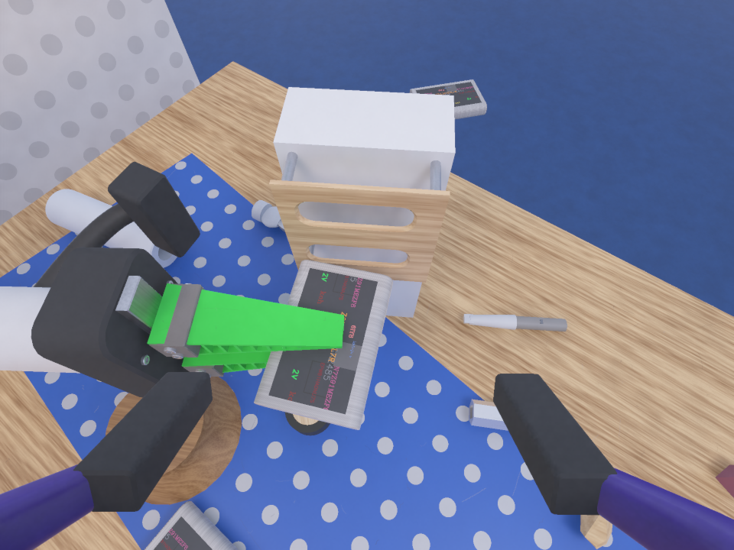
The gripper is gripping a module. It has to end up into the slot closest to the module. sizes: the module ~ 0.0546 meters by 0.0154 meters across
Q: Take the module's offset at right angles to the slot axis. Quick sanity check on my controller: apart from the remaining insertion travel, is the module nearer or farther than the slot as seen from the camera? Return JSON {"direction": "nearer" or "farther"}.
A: {"direction": "farther"}
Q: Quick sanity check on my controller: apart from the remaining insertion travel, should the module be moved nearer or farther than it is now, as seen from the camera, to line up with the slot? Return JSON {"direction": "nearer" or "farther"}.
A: {"direction": "nearer"}
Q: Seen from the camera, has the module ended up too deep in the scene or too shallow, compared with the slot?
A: Too deep
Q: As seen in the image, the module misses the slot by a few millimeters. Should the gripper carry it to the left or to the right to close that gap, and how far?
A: To the right, 5.0 mm
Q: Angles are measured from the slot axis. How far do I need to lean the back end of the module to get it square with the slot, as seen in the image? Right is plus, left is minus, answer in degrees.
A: 8°
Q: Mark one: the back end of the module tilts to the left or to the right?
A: left
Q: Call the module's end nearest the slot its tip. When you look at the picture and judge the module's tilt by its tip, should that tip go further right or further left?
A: The tip should go further left.
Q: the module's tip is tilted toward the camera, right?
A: yes
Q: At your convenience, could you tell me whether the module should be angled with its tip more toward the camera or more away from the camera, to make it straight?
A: Away
